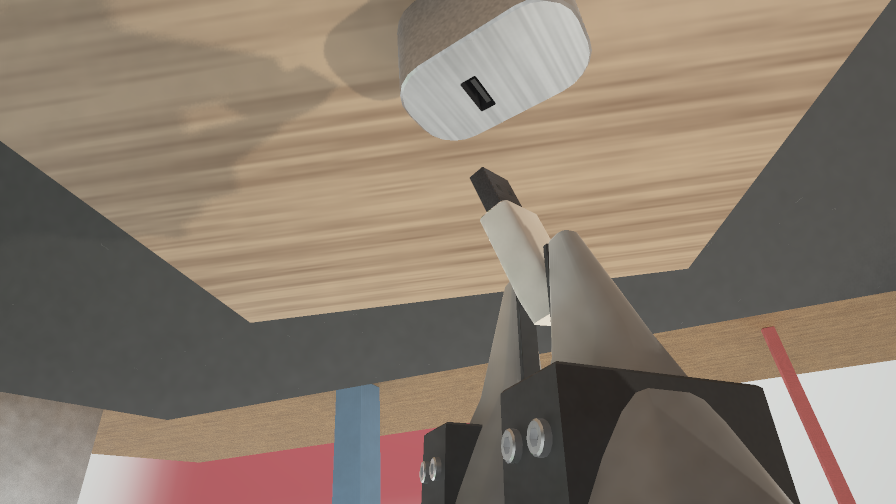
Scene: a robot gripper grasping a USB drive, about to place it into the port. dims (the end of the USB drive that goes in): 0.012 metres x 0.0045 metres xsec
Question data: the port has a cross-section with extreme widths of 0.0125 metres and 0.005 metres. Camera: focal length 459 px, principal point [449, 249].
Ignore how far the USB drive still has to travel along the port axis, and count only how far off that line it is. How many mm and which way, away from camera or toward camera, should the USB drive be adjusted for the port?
1.1 mm toward the camera.
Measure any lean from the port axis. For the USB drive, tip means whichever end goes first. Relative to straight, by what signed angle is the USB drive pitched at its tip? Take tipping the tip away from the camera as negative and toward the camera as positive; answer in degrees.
+4°
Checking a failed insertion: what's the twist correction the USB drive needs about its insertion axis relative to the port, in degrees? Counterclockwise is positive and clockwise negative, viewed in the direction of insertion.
-8°
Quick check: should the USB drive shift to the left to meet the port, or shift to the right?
It should shift to the right.
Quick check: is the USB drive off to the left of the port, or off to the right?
It's off to the left.
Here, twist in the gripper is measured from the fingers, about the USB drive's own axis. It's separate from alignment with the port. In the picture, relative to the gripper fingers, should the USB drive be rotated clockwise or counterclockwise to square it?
It should be rotated counterclockwise.
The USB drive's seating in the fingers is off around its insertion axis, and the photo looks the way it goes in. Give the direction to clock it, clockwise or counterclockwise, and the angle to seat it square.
counterclockwise, 32°
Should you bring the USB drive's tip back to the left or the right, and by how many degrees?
The right, 16°
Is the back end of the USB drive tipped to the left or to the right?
right
